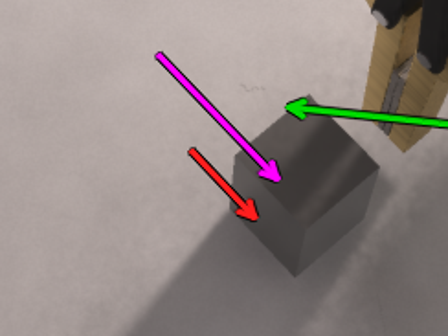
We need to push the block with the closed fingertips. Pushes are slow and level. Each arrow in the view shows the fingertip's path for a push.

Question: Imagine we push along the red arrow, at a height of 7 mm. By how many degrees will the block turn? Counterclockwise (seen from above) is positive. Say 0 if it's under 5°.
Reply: 36
